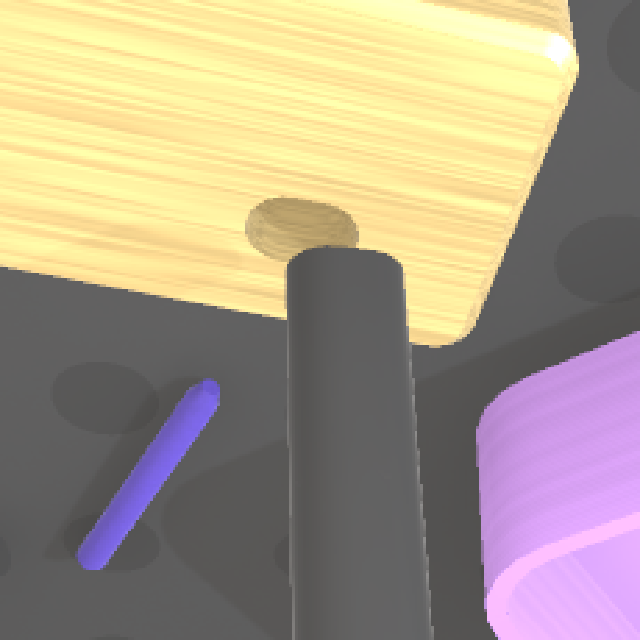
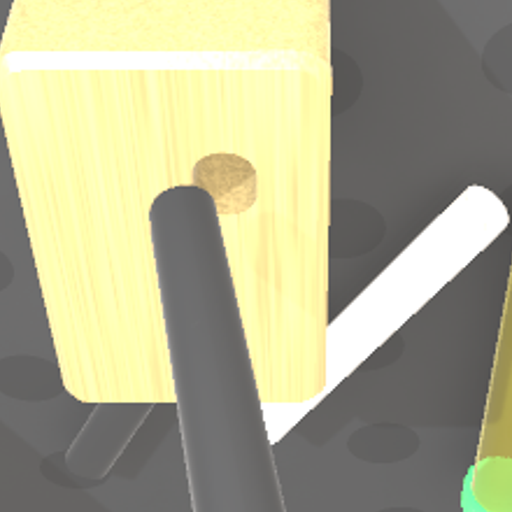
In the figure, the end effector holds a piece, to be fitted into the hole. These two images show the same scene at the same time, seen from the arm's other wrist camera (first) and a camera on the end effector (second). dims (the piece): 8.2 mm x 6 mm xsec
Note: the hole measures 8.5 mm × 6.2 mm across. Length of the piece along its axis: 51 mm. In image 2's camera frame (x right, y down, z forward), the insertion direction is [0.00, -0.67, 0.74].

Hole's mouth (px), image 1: [302, 232]
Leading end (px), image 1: [344, 273]
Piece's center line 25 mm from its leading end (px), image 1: [362, 619]
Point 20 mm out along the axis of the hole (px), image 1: [287, 436]
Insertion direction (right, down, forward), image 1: [0.00, -0.67, 0.74]
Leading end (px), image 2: [183, 221]
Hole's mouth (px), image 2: [224, 184]
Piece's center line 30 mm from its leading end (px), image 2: [235, 495]
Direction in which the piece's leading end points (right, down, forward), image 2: [-0.20, -0.57, 0.80]
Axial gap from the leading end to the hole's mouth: 7 mm
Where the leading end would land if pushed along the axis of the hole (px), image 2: [189, 164]
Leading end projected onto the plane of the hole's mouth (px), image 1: [347, 206]
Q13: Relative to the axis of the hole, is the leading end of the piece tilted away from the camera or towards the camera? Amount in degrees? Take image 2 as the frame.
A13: Away, 8°
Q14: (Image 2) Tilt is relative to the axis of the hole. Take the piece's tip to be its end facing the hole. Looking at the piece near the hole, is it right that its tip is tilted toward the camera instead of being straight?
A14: No
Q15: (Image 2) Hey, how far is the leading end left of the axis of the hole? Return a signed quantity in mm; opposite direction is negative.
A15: 4
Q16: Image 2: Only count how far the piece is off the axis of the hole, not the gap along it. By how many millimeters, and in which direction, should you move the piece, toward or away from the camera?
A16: 2 mm away from the camera
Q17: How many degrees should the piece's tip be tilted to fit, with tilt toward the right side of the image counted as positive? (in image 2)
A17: 11°
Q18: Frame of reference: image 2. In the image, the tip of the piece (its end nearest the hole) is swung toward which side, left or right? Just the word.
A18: left
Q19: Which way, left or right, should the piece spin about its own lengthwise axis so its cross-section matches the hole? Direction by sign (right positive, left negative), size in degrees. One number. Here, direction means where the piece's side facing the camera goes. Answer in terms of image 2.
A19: -2
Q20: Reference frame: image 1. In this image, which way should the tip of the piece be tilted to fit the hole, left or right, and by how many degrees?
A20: Right, 4 degrees
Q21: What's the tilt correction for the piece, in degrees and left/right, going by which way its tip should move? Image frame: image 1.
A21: 4° right
